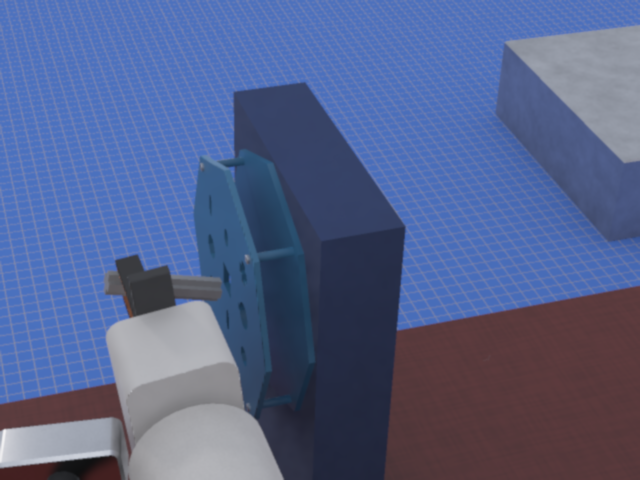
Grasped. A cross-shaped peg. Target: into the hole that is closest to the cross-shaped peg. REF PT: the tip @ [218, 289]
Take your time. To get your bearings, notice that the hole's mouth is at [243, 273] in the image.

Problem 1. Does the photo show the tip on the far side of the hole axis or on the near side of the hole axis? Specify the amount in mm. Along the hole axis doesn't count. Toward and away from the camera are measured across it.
Hard to tell from this view: somewhere between 1 mm to the near side and 10 mm to the far side. A closer look or another angle would help.
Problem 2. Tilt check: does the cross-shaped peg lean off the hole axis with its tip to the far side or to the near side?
far side
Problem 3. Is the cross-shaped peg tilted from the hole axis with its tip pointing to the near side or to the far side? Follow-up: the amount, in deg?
far side, 9 degrees
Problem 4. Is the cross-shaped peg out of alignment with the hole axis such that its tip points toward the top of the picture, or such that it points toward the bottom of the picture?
down
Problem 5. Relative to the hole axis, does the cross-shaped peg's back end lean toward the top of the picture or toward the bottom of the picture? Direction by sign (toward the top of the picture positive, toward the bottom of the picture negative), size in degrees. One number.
13
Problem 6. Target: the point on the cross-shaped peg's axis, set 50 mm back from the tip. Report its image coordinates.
[128, 283]
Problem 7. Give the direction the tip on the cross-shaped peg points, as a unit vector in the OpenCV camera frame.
[0.91, 0.07, 0.41]
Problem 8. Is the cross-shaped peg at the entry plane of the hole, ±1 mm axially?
no
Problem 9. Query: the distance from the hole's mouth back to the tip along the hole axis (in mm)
15 mm
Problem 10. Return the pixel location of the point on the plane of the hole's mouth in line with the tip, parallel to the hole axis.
[244, 284]
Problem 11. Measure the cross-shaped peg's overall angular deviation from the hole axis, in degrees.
16 degrees
